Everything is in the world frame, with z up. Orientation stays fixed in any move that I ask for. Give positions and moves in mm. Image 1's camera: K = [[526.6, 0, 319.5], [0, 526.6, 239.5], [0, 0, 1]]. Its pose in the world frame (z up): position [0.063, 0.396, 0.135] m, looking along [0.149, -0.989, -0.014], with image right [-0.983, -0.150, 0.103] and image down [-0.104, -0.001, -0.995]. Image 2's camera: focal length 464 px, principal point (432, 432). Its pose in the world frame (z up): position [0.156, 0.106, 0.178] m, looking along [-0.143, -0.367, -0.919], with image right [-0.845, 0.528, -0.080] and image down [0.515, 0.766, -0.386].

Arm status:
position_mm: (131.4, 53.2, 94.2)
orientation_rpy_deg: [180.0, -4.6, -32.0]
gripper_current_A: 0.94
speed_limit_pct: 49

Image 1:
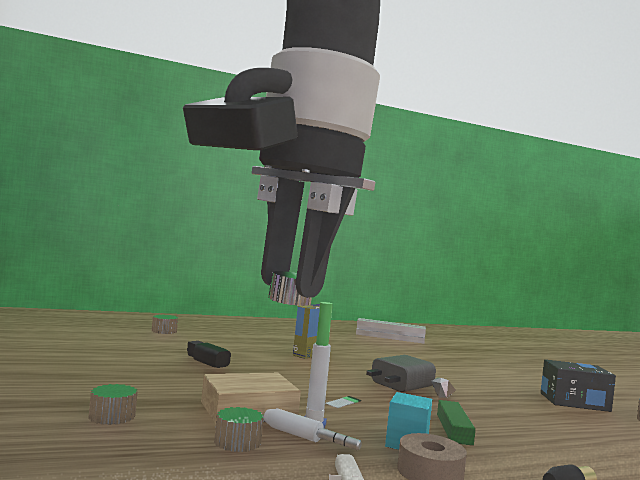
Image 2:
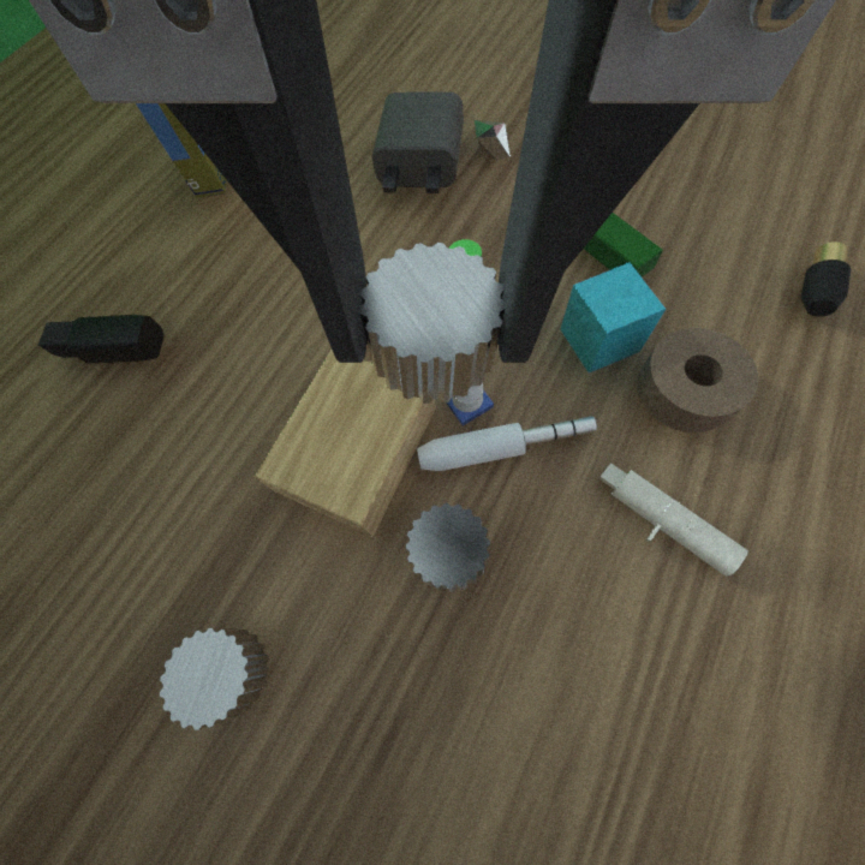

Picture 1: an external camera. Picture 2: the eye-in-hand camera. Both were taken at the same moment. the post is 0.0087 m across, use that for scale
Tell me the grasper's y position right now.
53.2
